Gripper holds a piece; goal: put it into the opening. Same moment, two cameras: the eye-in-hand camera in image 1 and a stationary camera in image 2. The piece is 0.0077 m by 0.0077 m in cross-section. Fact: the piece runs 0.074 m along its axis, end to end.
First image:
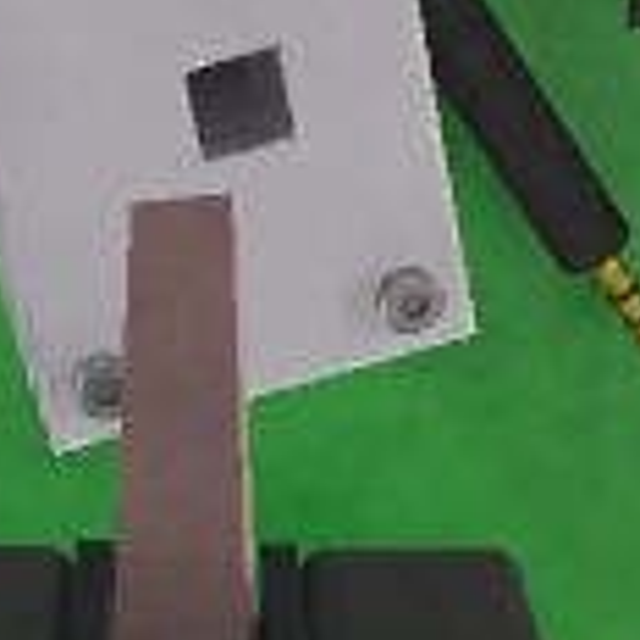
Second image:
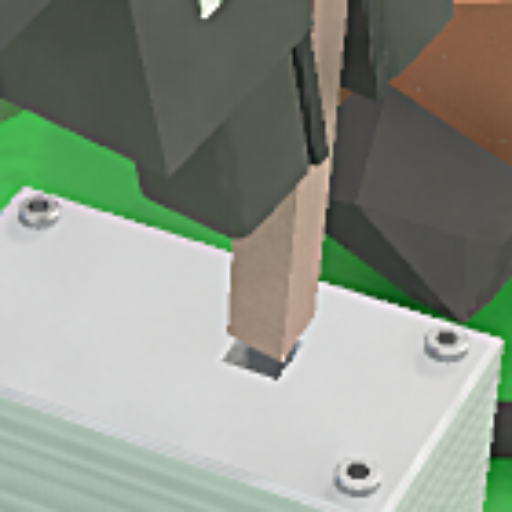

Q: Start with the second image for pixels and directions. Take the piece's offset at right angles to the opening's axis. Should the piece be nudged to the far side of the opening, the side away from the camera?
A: Yes
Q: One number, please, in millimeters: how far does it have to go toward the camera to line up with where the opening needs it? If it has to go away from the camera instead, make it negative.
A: -9.5 mm
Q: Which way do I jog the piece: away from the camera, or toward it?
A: away
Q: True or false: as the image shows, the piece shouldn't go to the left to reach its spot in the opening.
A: False
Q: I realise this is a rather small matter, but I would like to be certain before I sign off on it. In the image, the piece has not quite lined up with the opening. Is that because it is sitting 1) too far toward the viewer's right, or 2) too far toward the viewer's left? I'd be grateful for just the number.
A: 1
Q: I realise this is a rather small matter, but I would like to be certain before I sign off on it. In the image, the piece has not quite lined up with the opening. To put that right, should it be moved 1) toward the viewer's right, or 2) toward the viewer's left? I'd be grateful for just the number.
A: 2
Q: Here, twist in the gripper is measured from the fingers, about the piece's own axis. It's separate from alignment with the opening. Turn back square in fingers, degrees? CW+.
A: +6°
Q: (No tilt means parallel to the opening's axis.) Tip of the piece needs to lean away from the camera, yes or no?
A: No
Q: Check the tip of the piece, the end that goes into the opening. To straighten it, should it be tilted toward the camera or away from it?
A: Toward the camera
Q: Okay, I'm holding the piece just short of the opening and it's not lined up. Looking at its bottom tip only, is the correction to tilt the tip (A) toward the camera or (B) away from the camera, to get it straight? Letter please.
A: A
